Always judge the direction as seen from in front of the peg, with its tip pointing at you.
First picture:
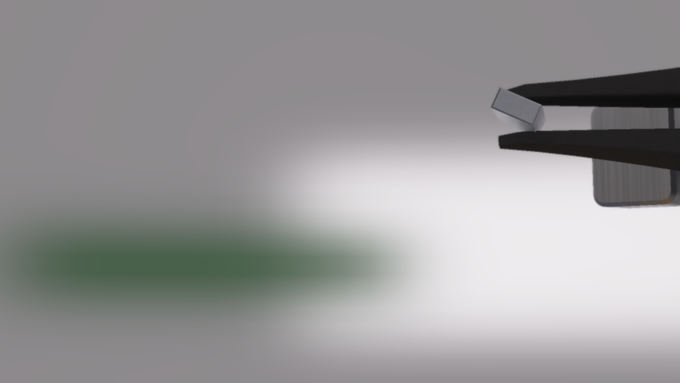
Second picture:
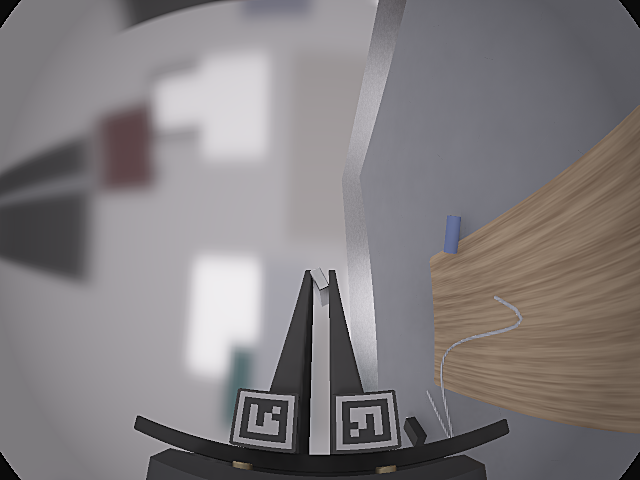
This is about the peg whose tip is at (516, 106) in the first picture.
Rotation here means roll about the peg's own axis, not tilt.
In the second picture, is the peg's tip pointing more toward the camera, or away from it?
away

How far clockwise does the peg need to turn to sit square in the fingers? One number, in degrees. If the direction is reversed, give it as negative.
-26
